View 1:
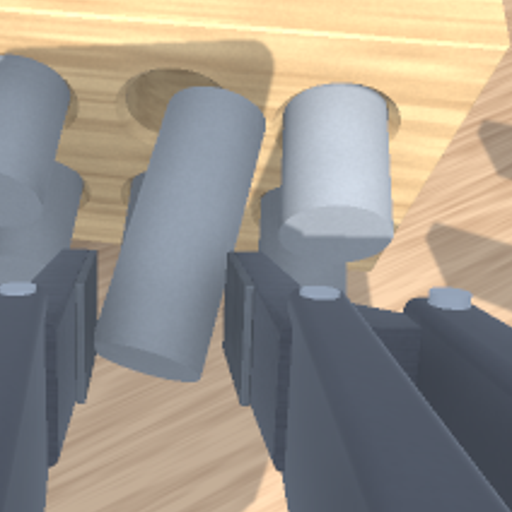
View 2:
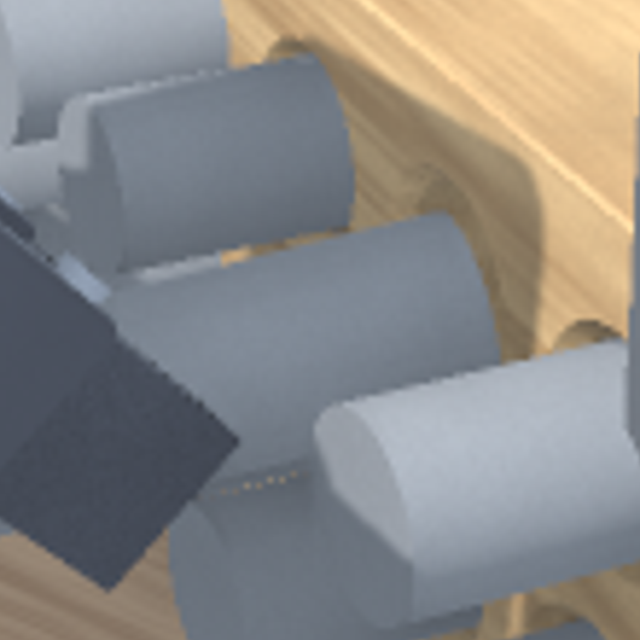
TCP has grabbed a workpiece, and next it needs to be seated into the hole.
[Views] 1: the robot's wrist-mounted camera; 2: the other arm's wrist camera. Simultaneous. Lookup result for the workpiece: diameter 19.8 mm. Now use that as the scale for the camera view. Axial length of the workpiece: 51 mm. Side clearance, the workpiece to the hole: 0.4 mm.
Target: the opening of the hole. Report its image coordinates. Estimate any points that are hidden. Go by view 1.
[173, 112]

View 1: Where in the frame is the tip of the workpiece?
[216, 117]

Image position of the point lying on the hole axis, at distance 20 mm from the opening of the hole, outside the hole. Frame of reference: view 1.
[162, 192]

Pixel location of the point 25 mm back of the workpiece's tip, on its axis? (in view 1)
[183, 229]

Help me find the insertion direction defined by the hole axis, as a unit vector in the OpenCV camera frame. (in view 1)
[0.15, -0.86, 0.48]

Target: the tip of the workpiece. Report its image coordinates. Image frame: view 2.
[463, 309]

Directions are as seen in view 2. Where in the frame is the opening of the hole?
[442, 282]

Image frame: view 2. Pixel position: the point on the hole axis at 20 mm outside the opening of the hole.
[263, 322]

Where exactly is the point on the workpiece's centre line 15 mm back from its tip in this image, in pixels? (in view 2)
[317, 346]

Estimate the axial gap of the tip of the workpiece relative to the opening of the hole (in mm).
2.6

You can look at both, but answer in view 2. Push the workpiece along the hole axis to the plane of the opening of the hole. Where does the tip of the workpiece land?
[486, 304]

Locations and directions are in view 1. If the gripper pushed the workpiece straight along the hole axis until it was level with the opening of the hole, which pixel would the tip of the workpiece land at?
[217, 108]

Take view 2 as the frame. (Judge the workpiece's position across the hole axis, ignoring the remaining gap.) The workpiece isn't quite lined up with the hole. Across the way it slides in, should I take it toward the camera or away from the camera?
away

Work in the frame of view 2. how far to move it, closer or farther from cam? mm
farther, 8.4 mm

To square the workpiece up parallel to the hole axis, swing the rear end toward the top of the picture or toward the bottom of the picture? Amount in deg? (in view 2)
1.6° up

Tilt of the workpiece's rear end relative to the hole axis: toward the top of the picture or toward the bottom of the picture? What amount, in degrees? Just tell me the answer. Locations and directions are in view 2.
1.6° down

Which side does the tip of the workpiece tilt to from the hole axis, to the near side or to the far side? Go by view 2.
near side

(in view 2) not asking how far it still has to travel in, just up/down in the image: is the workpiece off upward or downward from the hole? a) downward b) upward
a

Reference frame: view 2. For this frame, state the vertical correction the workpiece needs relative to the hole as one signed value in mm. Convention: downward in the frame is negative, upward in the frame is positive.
+3.0 mm

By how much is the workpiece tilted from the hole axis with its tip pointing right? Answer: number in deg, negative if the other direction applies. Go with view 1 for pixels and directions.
8.4

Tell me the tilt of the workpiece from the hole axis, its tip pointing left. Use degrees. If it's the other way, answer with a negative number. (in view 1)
-8.4
